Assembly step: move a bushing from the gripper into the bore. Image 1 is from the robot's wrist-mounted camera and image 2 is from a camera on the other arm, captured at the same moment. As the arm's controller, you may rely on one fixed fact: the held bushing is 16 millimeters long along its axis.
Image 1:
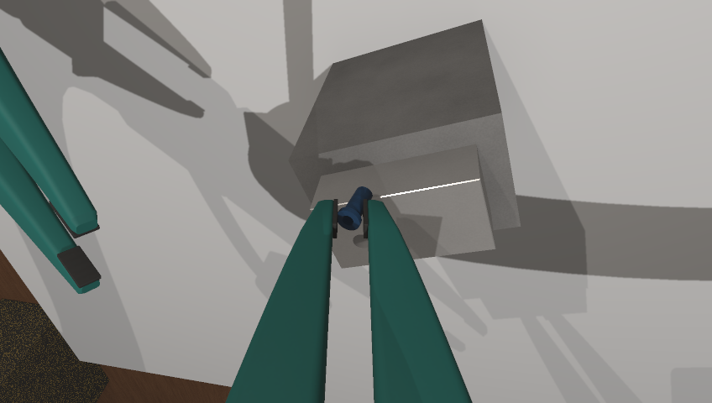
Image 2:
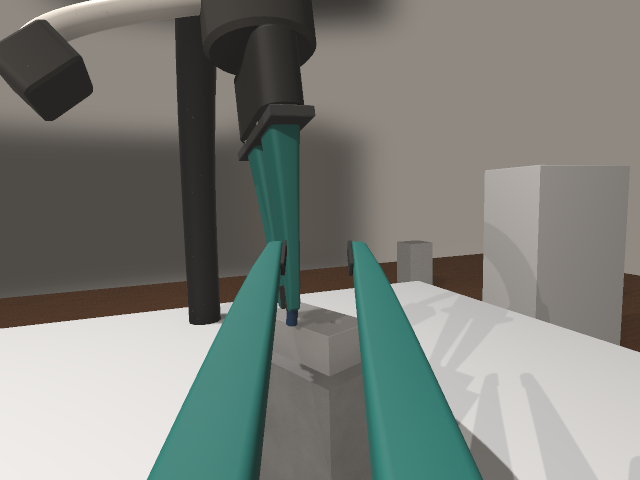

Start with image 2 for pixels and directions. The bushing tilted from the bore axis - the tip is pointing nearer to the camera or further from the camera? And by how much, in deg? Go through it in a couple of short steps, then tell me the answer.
If it were straight, the bushing would be seen about 72° from end-on
It's seen about 59° from end-on
Its rear end leans 72 - 59 = 13° nearer to the camera, so its tip points further from the camera
Final answer: 13 degrees further

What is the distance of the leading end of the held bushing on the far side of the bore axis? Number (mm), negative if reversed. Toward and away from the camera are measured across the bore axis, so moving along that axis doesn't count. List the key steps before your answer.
Image 2: tip at (291, 323), bore at (336, 321)
Image 1: tip at (364, 193), bore at (362, 241)
Let g be the gap along the axis, d the offset away from image 2's camera, and s the offset to the right in image 2
s ≈ -27.7 mm
In image 2 it looks -0.7 mm out along the axis: 0.95 g + 0.31 d + 0.02 s = -0.7
In image 1 it looks -2.6 mm across the axis (right is positive): 0.97 d - 0.25 s = -2.6
Solving: g = 3.1 mm, d = -9.8 mm
Final answer: -9.8

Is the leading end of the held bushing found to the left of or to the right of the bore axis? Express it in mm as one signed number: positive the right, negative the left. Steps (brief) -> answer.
Tip at (291, 323), bore at (336, 321)
Gap along the axis ≈ 3.0 mm
Pushed straight in, it lands at (291, 328)
Its miss has a component of 44.7 px to the left
Scale that way ≈ 1.62 px/mm
Offset = 44.7 / 1.62 = 27.6 mm
Final answer: -27.6
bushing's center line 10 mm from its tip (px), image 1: (354, 209)
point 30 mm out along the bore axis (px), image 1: (351, 297)
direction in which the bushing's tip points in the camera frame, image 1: [0.38, -0.60, 0.70]
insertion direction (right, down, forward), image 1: [0.15, -0.64, 0.75]
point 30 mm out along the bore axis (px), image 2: (335, 275)
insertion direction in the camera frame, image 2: [0.03, 0.99, 0.11]
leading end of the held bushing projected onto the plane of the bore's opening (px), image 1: (365, 188)

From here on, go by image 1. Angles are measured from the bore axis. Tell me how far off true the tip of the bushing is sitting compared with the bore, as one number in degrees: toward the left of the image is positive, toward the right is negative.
-14°

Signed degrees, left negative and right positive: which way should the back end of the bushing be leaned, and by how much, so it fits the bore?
+14°
